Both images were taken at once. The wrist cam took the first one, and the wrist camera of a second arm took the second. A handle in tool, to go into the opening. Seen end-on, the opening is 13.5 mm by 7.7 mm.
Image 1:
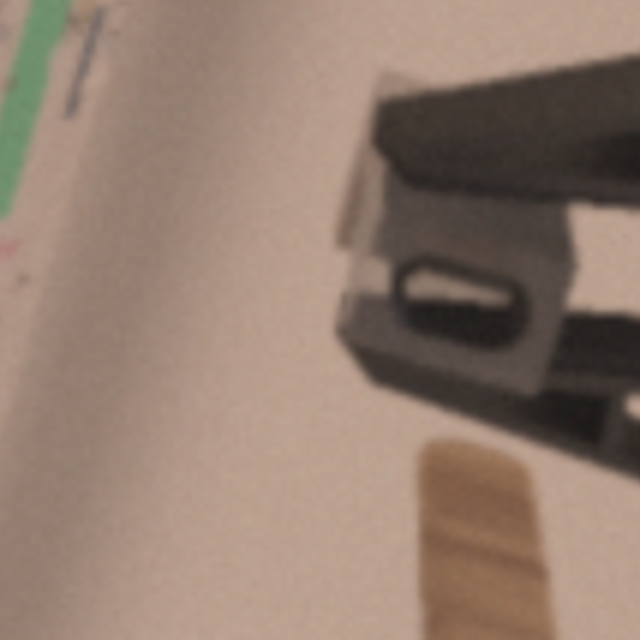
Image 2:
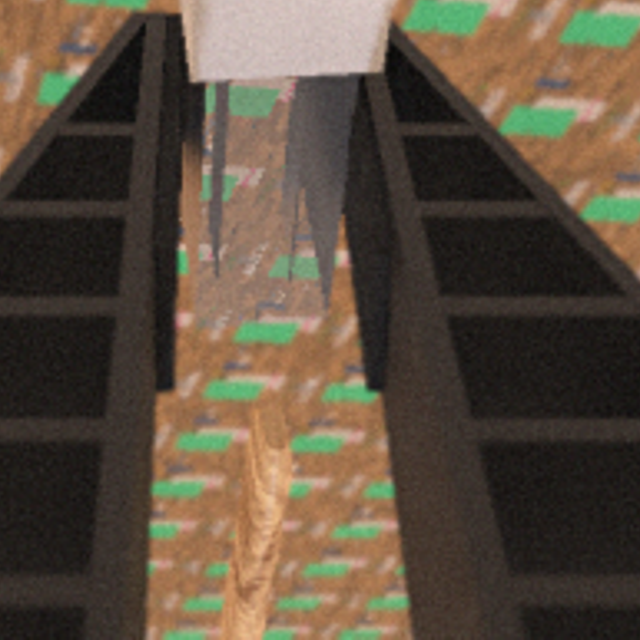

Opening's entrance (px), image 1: (460, 304)
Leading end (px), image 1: (474, 457)
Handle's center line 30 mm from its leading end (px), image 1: (485, 581)
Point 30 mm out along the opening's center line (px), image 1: (463, 408)
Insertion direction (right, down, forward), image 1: [-0.01, -0.34, 0.94]
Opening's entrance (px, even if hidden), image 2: (249, 246)
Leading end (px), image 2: (274, 426)
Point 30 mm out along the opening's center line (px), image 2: (236, 414)
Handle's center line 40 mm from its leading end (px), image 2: (245, 604)
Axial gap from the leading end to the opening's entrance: 29.6 mm
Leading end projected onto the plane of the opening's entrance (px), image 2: (291, 261)
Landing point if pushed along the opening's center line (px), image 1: (469, 350)

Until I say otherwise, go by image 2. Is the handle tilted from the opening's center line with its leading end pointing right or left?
Right

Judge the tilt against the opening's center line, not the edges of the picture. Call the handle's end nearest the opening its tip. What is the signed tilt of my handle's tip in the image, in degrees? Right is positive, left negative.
2°

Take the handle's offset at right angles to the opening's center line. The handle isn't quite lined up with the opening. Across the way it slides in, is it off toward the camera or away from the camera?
toward

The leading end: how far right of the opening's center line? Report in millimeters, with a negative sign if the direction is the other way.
4.4

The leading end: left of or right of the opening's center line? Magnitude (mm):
Right, 4.4 mm
